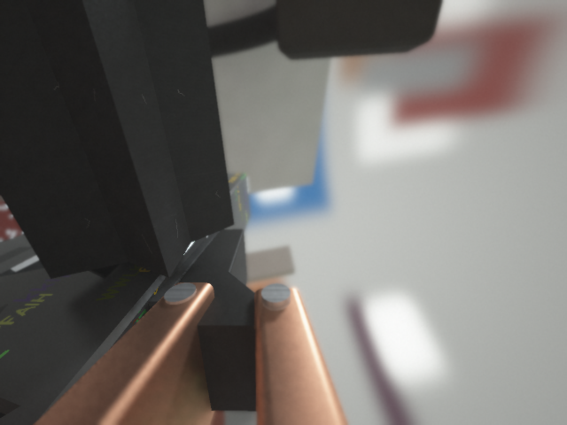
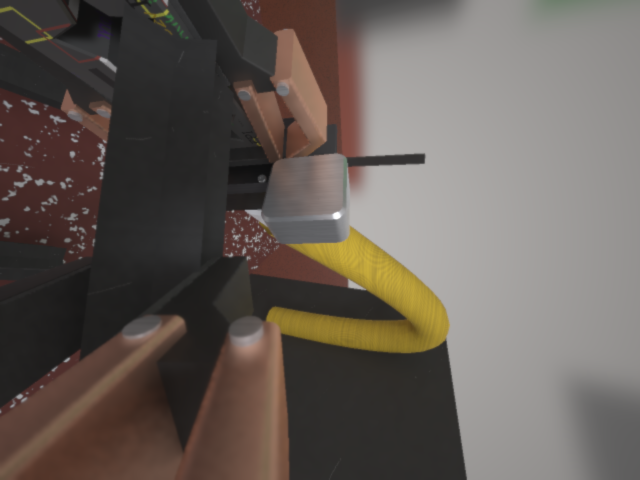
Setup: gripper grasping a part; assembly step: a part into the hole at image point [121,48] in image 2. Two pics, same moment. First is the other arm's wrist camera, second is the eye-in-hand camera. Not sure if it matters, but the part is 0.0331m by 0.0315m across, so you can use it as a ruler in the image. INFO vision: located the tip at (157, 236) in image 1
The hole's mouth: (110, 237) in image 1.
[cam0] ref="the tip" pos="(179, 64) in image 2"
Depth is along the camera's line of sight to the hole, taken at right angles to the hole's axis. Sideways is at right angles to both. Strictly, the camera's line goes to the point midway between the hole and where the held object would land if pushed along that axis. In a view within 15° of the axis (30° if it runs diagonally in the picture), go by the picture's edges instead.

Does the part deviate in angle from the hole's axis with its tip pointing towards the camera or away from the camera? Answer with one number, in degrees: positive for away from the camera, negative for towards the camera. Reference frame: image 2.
-1
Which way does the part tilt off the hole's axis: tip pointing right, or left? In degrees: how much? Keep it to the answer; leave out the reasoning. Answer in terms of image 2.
Right, 1°
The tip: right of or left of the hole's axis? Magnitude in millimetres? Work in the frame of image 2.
Right, 14.3 mm
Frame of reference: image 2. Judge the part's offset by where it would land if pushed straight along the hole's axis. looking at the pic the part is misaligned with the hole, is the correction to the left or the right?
to the left
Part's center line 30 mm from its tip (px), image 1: (111, 85)
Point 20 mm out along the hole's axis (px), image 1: (79, 159)
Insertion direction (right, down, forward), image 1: [0.01, 0.92, 0.40]
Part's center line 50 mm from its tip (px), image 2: (164, 220)
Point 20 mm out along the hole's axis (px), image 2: (115, 109)
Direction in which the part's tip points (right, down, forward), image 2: [0.02, -0.99, 0.11]
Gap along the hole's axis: 3.1 mm
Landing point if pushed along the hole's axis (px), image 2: (180, 55)
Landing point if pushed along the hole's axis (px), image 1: (161, 247)
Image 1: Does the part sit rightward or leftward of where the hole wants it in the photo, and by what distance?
Rightward, 8.9 mm
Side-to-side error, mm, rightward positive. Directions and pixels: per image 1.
8.9 mm
